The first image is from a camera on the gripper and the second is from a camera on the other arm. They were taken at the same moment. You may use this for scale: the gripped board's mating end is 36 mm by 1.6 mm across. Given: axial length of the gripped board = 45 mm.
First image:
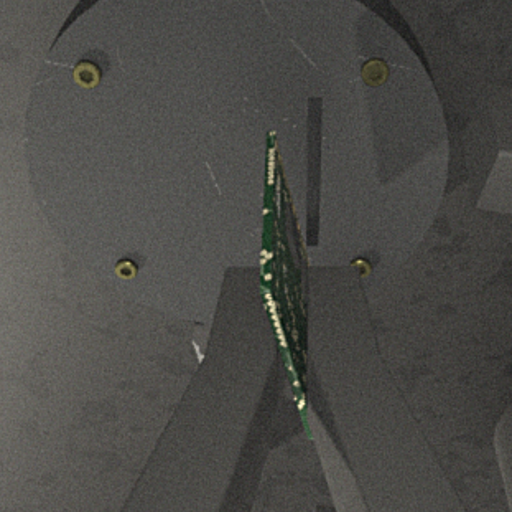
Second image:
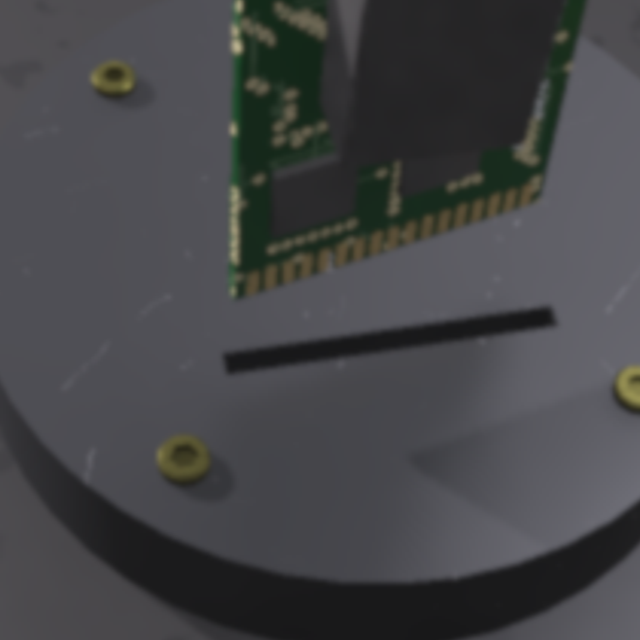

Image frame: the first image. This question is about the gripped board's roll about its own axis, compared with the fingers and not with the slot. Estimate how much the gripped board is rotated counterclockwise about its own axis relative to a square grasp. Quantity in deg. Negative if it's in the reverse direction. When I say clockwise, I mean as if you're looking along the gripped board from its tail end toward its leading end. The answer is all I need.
12
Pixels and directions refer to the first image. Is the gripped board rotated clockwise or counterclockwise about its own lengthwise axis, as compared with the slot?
counterclockwise
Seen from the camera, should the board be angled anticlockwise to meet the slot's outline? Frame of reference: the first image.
No
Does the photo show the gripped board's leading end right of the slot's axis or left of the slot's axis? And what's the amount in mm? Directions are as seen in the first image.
5 mm left
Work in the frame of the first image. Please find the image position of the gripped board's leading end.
[290, 207]
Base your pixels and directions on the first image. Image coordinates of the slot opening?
[313, 177]
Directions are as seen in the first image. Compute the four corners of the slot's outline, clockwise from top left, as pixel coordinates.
[307, 97], [322, 97], [318, 245], [306, 245]
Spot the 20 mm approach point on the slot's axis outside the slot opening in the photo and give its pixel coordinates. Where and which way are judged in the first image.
[316, 235]
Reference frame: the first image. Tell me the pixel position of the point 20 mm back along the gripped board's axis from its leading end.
[291, 271]
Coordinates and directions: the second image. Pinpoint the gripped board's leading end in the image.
[388, 245]
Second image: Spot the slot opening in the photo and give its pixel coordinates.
[392, 339]
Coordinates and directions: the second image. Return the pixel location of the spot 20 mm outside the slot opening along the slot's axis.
[409, 223]
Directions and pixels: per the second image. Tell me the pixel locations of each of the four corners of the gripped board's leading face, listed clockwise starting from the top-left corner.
[228, 290], [532, 192], [539, 203], [234, 302]
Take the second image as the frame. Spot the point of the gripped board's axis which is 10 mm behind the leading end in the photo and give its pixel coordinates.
[396, 184]
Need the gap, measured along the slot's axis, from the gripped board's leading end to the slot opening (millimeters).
10
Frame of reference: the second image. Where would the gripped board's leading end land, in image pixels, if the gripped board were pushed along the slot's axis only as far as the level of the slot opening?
[380, 304]
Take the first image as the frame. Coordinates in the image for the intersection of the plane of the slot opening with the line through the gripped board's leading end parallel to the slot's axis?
[290, 177]
